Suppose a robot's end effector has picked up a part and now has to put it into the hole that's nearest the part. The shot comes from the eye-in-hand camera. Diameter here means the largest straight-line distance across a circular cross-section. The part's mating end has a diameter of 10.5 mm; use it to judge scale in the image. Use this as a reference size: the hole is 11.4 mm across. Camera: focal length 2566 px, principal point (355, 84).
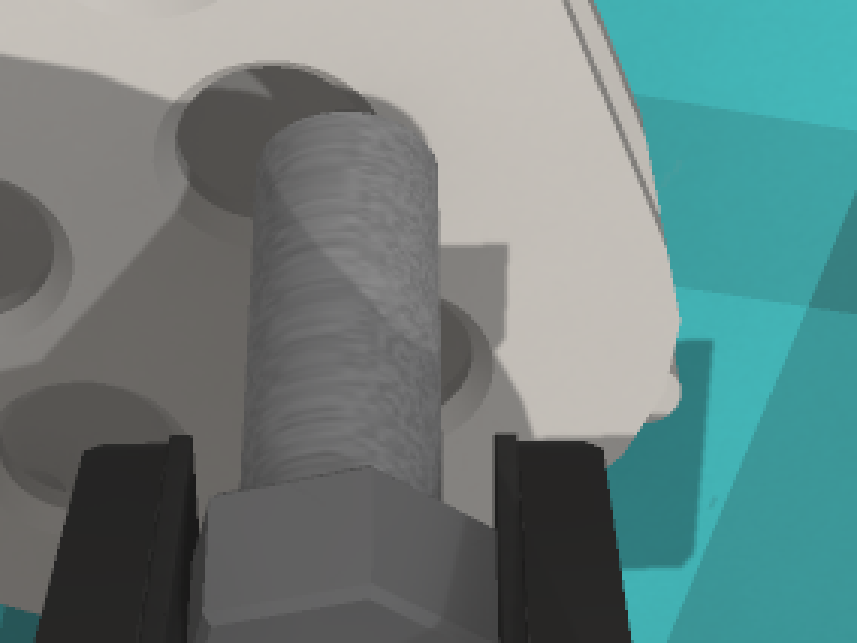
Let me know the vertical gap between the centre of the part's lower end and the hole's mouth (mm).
0.9 mm
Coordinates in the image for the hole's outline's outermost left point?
(174, 159)
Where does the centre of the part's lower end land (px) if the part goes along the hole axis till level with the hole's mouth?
(347, 146)
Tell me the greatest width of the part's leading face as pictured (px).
133 px
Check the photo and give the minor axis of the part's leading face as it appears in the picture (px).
89 px
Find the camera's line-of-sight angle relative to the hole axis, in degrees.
37°
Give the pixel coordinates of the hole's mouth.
(271, 157)
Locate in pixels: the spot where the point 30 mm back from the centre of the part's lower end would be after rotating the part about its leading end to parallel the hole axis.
(359, 529)
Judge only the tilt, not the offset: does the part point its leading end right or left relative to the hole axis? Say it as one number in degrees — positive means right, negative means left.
2
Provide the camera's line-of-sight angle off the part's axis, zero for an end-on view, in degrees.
48°
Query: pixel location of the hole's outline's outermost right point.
(367, 156)
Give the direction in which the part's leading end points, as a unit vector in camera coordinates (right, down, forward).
[0.01, -0.72, 0.69]
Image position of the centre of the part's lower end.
(347, 155)
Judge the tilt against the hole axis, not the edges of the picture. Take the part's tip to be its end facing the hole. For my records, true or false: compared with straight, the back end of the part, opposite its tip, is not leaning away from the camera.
False
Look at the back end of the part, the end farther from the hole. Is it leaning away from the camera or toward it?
Away
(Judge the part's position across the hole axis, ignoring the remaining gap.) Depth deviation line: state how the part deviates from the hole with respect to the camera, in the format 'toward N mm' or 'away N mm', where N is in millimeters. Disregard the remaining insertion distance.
toward 0.7 mm
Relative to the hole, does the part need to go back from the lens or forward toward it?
Back from the lens, 0.7 mm.
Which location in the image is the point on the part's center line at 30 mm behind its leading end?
(339, 600)
